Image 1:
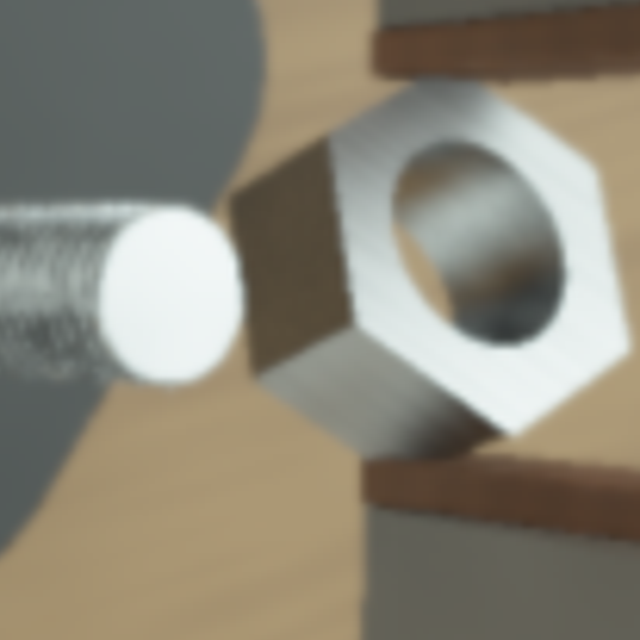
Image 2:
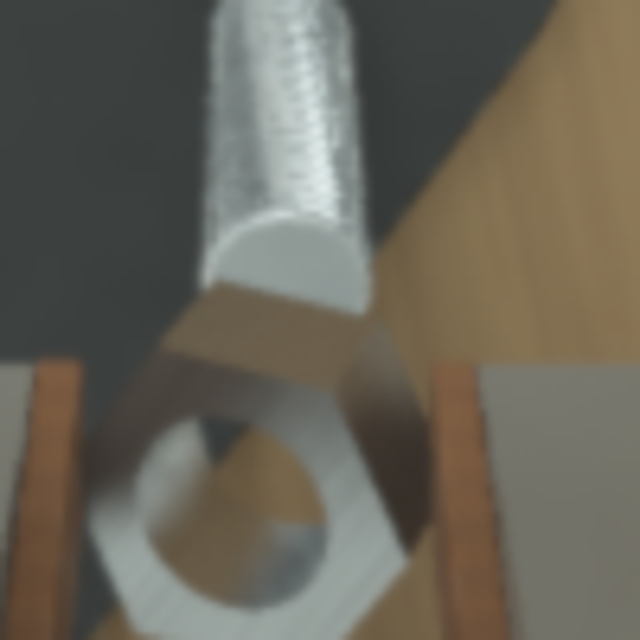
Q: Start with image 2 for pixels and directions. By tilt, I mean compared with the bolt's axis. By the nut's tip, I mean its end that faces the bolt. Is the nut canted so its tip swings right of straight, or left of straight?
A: Right
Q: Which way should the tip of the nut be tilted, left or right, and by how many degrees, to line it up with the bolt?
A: Left, 21 degrees
